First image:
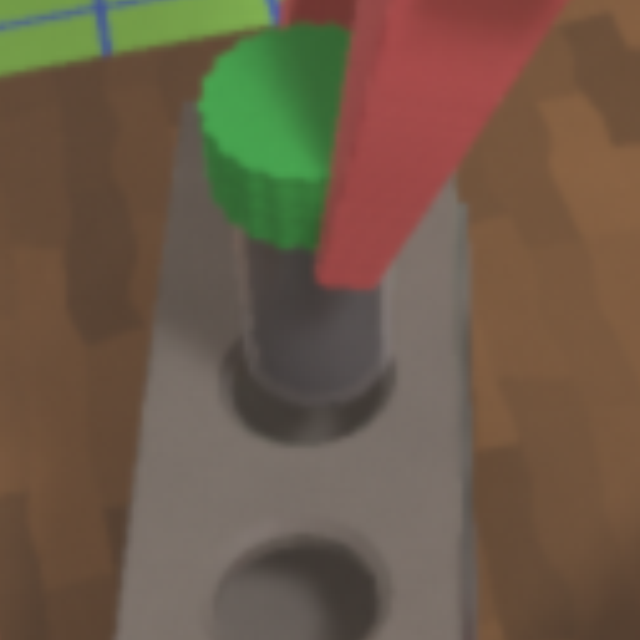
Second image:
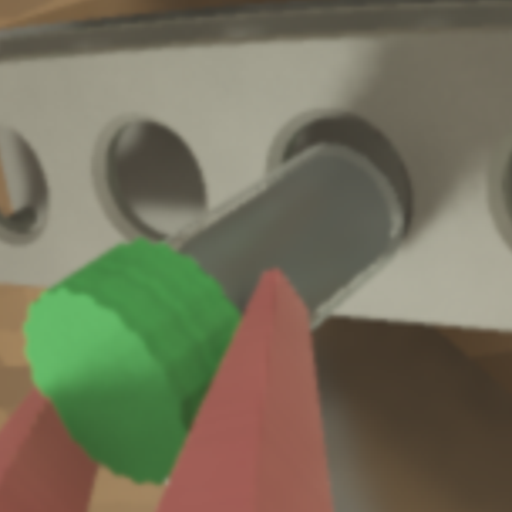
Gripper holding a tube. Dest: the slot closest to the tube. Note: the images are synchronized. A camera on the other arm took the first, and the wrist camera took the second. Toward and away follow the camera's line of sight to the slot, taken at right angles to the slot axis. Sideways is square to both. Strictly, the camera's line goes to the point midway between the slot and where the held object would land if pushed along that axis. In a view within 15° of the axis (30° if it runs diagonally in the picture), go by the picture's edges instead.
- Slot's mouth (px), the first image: [306, 376]
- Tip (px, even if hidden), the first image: [318, 349]
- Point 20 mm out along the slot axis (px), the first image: [294, 284]
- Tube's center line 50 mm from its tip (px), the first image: [308, 122]
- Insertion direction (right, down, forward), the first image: [0.07, 0.65, 0.75]
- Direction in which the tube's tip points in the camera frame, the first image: [0.01, 0.57, 0.82]
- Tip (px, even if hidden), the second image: [346, 207]
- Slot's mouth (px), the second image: [336, 190]
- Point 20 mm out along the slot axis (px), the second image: [269, 236]
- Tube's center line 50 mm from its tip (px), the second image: [125, 372]
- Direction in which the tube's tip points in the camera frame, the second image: [0.45, -0.46, 0.77]
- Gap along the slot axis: 2.7 mm
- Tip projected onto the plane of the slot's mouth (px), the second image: [354, 201]
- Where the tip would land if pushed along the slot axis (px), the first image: [319, 361]

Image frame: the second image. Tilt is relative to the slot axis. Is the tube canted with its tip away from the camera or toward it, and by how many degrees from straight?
Tip toward the camera, 7°

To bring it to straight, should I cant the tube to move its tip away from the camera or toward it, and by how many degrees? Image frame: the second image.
Tip away from the camera, 7°

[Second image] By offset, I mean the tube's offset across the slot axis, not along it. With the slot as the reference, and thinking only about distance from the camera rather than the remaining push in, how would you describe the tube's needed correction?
Further from the camera

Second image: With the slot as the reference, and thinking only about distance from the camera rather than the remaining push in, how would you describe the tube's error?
Closer to the camera than the target
